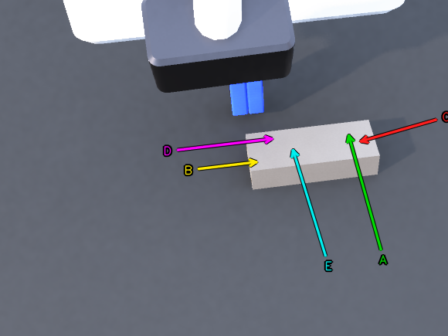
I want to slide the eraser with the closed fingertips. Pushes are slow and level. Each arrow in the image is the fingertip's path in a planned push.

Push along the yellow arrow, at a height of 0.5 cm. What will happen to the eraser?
It slides along with almost no turn.

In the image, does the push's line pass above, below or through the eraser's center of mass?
Through it

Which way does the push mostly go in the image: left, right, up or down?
right
